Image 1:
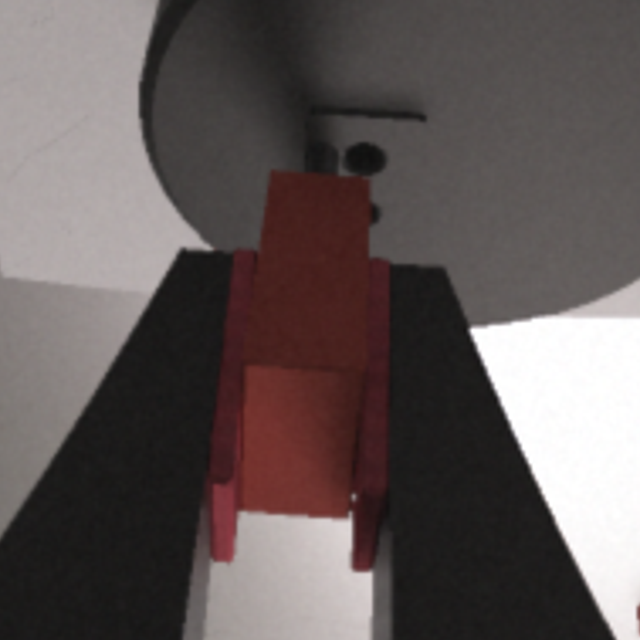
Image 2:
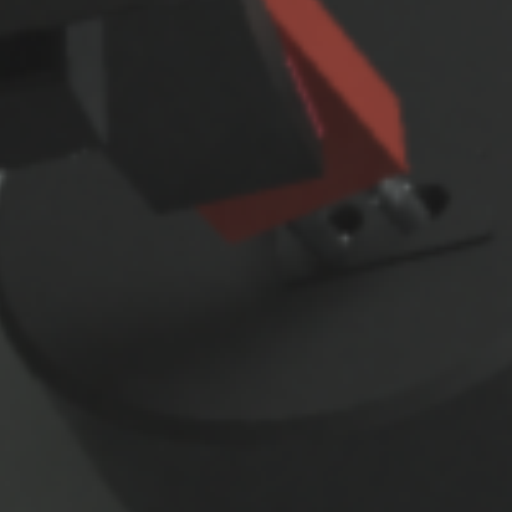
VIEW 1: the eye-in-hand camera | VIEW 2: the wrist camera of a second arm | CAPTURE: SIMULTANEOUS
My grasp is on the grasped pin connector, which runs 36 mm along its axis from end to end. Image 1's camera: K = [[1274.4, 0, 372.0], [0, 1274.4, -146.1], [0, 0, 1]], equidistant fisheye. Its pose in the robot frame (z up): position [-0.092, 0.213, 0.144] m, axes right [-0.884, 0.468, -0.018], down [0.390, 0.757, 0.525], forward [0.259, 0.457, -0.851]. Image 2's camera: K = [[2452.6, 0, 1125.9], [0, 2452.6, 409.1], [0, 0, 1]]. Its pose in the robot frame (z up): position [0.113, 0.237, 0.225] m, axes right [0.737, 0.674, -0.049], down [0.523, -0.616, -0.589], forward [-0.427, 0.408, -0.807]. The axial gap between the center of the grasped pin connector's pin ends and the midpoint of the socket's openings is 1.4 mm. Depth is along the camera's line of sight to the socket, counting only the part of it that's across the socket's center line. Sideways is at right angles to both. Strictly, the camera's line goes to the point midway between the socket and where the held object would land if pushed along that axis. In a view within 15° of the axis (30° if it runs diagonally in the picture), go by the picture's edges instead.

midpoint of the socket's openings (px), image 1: [361, 186]
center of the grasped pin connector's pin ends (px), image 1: [320, 189]
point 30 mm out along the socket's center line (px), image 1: [352, 438]
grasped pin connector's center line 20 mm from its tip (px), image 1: [309, 316]
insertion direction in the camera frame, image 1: [0.02, -0.52, 0.85]
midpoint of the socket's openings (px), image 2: [381, 212]
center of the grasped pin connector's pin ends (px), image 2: [372, 236]
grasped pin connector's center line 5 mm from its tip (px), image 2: [344, 205]
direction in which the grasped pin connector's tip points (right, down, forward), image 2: [0.26, 0.51, 0.82]
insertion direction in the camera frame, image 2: [0.05, 0.59, 0.81]
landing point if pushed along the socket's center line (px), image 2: [377, 246]
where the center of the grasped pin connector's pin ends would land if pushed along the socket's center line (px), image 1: [321, 179]
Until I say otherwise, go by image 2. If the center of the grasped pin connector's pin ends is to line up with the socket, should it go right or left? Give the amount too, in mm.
2 mm right
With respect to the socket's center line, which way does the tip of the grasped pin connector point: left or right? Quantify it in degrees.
13° right
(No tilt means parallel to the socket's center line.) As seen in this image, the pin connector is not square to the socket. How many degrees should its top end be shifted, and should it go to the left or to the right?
13 degrees, to the right
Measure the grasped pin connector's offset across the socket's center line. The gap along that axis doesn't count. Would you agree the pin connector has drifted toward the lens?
Yes
